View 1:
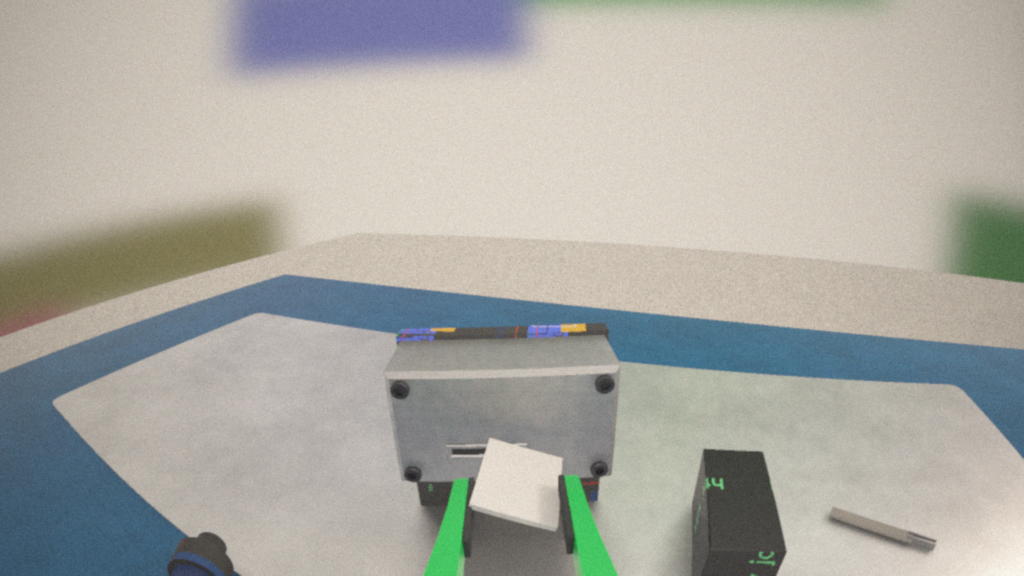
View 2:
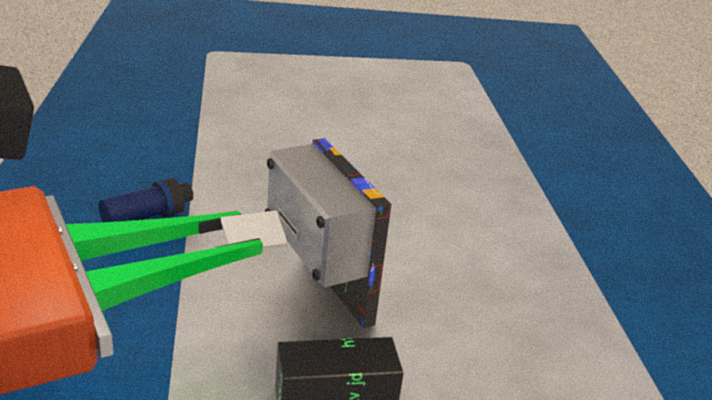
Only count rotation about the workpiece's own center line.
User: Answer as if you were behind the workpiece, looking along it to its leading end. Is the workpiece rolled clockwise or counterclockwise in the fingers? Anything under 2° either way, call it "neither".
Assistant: Clockwise
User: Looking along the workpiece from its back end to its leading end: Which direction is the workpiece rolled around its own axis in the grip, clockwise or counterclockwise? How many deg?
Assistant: Clockwise, 17°
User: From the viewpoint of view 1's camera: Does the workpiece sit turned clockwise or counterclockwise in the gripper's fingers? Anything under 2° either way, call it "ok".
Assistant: Clockwise
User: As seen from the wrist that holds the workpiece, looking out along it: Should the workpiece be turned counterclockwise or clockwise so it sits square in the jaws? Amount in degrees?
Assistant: Counterclockwise, 17°
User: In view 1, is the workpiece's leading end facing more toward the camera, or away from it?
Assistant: Away
